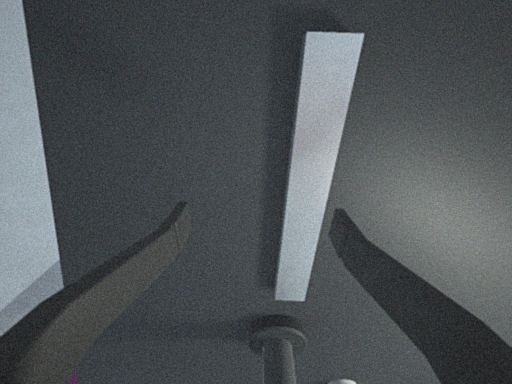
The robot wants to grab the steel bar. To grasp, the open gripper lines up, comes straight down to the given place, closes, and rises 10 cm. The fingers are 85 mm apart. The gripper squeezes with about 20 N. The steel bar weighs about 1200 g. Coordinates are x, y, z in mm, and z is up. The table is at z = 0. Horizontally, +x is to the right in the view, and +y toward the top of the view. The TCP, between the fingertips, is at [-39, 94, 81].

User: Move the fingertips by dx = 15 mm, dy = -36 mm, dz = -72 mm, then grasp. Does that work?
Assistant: No.

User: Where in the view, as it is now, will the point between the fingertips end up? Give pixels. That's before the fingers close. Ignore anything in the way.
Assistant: [275, 206]

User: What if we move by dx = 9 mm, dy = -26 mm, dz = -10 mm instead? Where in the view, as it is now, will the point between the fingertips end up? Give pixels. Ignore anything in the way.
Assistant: [272, 241]

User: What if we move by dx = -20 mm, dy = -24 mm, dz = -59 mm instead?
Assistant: [238, 202]

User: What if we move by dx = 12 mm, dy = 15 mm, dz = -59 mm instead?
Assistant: [275, 161]

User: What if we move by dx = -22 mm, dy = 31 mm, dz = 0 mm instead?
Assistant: [219, 170]
